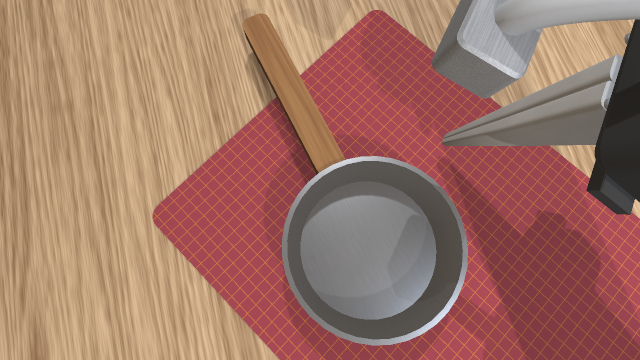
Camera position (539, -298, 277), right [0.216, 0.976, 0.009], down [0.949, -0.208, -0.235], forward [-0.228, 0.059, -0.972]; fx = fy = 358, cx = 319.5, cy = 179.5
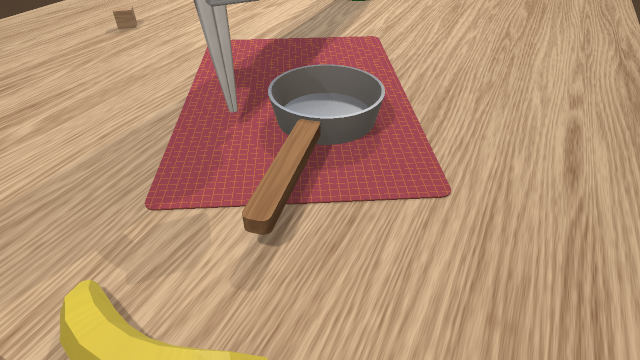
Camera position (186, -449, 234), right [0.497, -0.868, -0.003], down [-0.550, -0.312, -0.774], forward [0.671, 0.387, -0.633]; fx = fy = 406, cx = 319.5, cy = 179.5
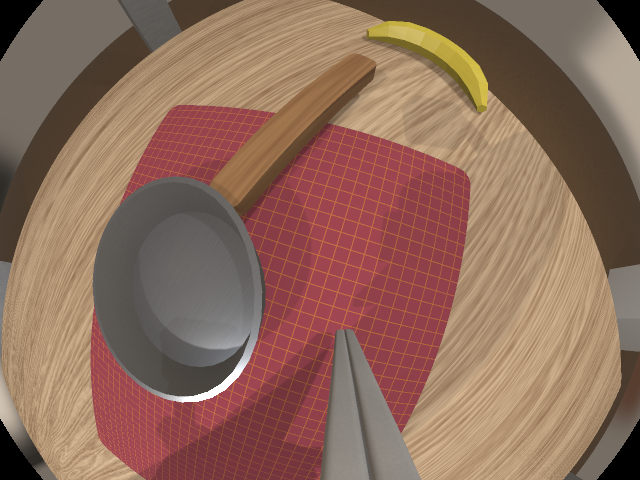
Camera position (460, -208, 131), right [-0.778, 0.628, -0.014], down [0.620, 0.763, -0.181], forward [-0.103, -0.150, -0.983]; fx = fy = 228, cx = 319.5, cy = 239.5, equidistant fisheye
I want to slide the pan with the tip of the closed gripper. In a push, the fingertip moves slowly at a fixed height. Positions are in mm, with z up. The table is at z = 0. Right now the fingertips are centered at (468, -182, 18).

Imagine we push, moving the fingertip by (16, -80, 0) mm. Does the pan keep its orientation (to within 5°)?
No.
